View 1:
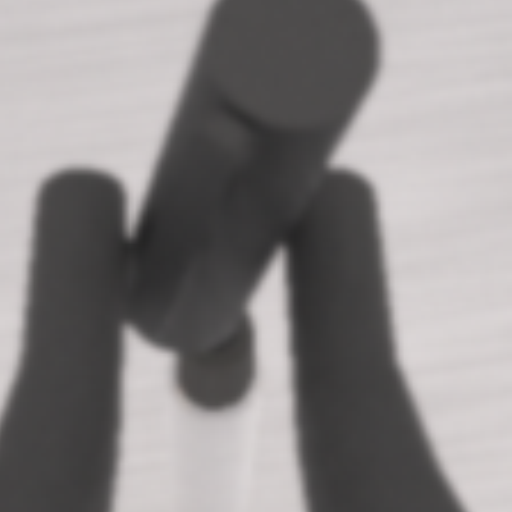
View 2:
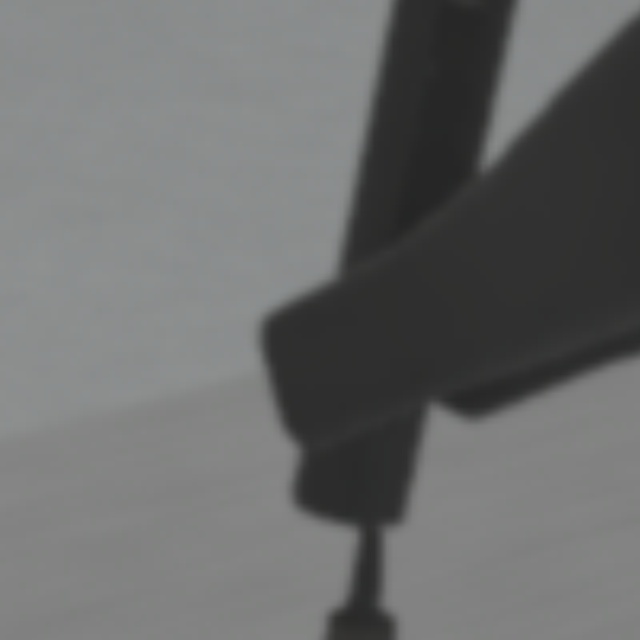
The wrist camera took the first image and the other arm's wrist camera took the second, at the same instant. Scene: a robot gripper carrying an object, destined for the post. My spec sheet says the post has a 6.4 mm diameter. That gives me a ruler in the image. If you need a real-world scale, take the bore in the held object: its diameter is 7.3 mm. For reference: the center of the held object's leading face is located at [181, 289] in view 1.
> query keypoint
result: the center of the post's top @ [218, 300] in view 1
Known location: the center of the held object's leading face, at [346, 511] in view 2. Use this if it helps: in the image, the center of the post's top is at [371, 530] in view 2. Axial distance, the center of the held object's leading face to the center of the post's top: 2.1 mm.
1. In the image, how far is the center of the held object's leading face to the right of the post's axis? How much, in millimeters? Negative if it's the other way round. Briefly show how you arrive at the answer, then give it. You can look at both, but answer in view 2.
Lower end at [346, 511], post at [371, 530]
Gap along the axis ≈ 2.1 mm
Pushed straight on, it lands at [344, 535]
Its miss has a component of 26.7 px left
Scale that way ≈ 12.41 px/mm
Offset = 26.7 / 12.41 = 2.2 mm
=> -2.2

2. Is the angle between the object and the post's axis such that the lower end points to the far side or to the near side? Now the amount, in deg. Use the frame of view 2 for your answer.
Near side, 5 degrees

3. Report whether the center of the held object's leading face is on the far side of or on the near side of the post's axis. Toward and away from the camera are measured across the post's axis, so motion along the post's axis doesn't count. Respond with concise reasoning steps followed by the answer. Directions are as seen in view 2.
View 2: lower end at [346, 511], post at [371, 530]
View 1: lower end at [181, 289], post at [218, 300]
Let g be the gap along the axis, d the offset away from view 2's camera, and s the offset to the right in view 2
s ≈ -2.1 mm
In view 2 it looks 1.4 mm out along the axis: 0.94 g + 0.35 d = 1.4
In view 1 it looks 0.6 mm out along the axis: 0.29 g + 0.76 d - 0.58 s = 0.6
Solving: g = 2.1 mm, d = -1.6 mm
=> Near side

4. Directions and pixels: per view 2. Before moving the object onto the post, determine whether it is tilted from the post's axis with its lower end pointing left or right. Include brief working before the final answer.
Lower end at [346, 511]
30 mm back along its center line: [423, 149]
If it were straight, that would be at [382, 151]
The difference has a component of 40.1 px right
At about 13.0 px/mm, that's 40.1 / 13.0 = 3.1 mm
Its rear end leans asin(3.1 / 30) = 6° that way, so its lower end points left
=> Left
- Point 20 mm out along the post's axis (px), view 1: [223, 208]
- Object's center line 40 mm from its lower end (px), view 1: [279, 73]
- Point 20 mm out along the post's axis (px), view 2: [395, 296]
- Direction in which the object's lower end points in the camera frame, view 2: [-0.14, 0.93, 0.33]
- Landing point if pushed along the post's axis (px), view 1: [181, 298]
